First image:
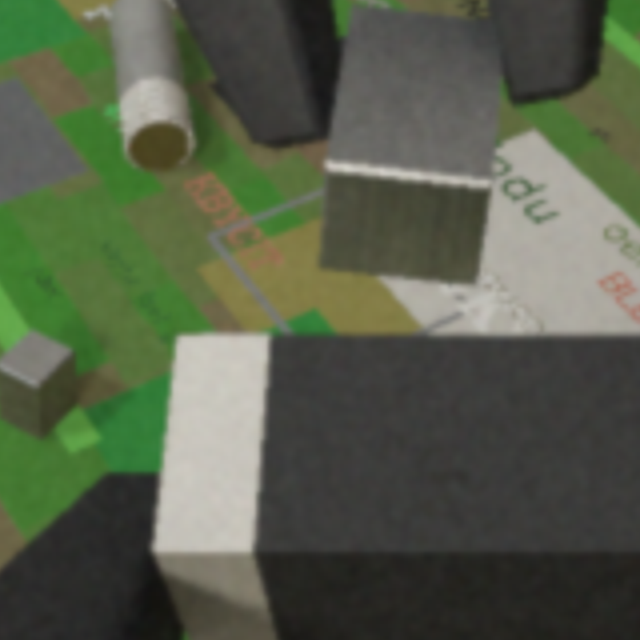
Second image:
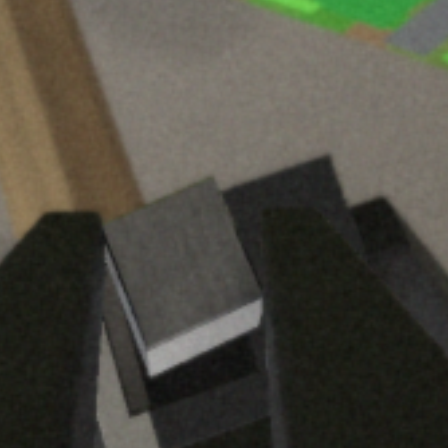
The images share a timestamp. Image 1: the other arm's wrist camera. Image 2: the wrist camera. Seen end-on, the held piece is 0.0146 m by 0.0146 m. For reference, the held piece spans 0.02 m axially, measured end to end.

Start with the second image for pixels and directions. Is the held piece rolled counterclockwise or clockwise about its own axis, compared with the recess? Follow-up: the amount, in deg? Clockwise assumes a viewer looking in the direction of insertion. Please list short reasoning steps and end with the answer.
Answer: Across its leading end, its midline runs from [127, 318] to [233, 270]
Matched to the recess, that would run from [126, 313] to [235, 275]
So it's rolled about 5° counterclockwise
Final answer: 5° counterclockwise
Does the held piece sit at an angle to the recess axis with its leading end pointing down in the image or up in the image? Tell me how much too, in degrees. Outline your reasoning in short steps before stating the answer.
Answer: Leading end at [180, 294]
20 mm back along its center line: [181, 259]
If it were straight, that would be at [182, 301]
The difference has a component of 41.4 px up in the image
At about 9.58 px/mm, that's 41.4 / 9.58 = 4.3 mm
Its rear end leans asin(4.3 / 20) = 12° that way, so its leading end points down in the image
Final answer: 12° down
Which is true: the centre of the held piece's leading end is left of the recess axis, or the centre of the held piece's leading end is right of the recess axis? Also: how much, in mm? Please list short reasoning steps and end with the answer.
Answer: Leading end at [180, 294], recess at [173, 323]
Gap along the axis ≈ 18.1 mm
Pushed straight in, it lands at [179, 288]
Its miss has a component of 5.9 px right
Scale that way ≈ 7.17 px/mm
Offset = 5.9 / 7.17 = 0.8 mm
Final answer: 0.8 mm right
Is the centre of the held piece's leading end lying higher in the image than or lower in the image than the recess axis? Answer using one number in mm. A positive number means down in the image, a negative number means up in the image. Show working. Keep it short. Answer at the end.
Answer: Leading end at [180, 294], recess at [173, 323]
Gap along the axis ≈ 18.1 mm
Pushed straight in, it lands at [179, 288]
Its miss has a component of 34.4 px up in the image
Scale that way ≈ 7.82 px/mm
Offset = 34.4 / 7.82 = 4.4 mm
Final answer: -4.4
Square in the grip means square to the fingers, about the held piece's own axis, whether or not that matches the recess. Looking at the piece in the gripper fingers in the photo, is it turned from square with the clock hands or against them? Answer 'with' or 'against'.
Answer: against
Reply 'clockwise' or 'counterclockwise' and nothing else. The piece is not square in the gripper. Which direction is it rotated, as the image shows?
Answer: counterclockwise
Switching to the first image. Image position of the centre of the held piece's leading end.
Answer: [403, 229]
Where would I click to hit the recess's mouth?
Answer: [368, 411]
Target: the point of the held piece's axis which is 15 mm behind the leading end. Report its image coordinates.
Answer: [418, 103]
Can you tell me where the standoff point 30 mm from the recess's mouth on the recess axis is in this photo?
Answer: [381, 89]
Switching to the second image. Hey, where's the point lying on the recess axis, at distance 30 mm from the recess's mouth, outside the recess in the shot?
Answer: [175, 339]
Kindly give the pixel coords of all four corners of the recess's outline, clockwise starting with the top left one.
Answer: [89, 276], [216, 232], [260, 371], [129, 418]
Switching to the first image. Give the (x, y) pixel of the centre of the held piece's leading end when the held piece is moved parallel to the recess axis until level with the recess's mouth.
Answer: [396, 430]
